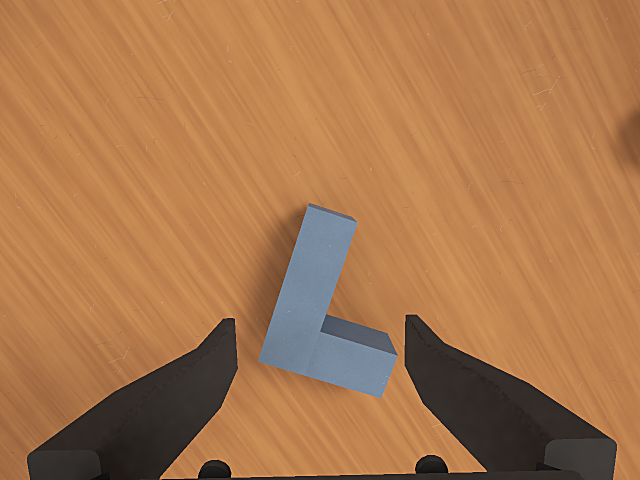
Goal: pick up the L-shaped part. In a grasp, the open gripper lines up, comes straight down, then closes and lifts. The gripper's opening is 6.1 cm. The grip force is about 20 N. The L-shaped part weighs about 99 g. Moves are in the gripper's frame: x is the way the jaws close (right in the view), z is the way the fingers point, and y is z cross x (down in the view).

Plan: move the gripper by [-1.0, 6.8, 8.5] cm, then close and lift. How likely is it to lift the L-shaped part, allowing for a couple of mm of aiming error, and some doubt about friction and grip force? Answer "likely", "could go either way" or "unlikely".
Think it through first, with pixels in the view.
Open fingertips: [257, 383] and [354, 381]
Their height above the table: 0.7 cm
Way in: a finger hits the L-shaped part at [366, 388].
Answer: unlikely

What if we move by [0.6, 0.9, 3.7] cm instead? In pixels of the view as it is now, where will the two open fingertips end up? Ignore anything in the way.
[267, 326] and [397, 324]

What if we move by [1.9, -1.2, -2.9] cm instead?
[280, 348] and [501, 343]
